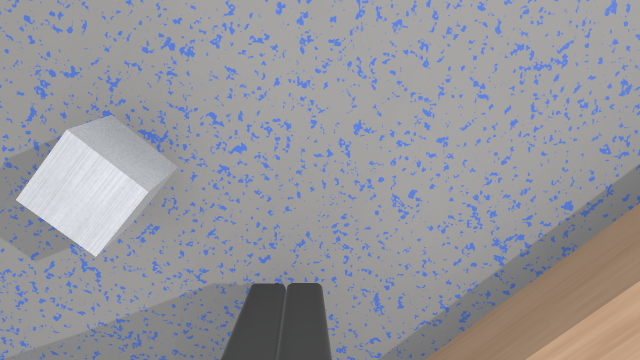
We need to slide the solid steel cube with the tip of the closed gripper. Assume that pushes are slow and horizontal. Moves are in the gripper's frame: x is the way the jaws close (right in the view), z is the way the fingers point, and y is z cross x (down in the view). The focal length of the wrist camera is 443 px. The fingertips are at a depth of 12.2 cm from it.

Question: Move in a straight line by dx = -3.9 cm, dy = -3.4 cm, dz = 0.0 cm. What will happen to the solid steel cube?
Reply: It slides along with almost no turn.
